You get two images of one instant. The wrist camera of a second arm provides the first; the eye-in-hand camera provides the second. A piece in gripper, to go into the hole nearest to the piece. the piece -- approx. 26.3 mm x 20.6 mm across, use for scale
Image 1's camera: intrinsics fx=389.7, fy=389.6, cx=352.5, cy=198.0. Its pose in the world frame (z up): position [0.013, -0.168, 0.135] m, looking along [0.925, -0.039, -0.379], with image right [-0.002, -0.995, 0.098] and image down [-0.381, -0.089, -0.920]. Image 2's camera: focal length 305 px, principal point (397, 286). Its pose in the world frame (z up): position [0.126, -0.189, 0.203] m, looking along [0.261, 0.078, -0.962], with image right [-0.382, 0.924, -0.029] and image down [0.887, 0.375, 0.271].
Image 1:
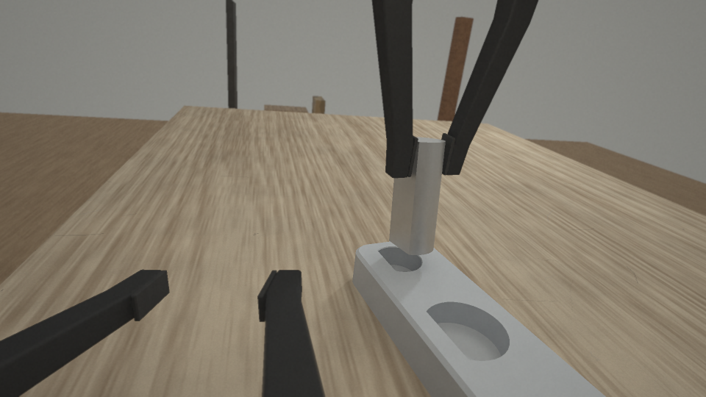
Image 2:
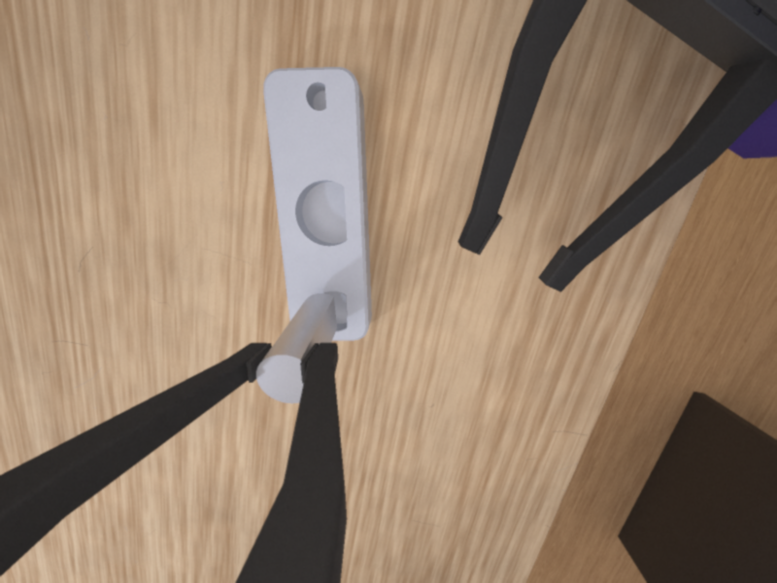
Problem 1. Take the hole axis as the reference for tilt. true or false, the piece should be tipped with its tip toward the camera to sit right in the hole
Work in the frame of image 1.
false
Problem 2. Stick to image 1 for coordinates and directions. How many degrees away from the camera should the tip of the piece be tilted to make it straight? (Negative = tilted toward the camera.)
7°
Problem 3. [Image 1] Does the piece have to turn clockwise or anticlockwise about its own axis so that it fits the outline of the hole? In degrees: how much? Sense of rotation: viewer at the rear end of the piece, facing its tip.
0°
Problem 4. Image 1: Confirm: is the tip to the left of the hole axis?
No
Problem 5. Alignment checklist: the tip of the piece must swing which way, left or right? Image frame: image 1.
left
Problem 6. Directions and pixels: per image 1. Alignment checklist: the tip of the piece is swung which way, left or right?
right
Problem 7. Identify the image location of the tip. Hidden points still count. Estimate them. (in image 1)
(409, 245)
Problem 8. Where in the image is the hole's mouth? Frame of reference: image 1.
(398, 258)
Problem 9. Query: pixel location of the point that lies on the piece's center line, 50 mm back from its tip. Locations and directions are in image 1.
(418, 157)
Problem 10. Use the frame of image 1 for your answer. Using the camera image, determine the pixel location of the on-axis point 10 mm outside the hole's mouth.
(401, 243)
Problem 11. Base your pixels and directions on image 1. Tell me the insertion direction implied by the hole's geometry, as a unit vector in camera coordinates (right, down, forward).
[-0.10, 0.92, 0.38]
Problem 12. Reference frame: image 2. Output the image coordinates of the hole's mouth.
(334, 311)
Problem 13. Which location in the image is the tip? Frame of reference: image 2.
(323, 312)
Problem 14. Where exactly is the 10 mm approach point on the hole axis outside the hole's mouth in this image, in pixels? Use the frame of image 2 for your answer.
(330, 317)
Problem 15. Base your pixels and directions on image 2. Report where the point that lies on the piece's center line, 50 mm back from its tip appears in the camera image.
(294, 365)
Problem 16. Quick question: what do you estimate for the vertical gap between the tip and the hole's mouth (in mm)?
9.1 mm
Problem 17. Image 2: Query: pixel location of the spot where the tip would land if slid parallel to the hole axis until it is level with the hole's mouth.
(327, 307)
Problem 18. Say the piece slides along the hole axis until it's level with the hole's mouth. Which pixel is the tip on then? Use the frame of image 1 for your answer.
(407, 259)
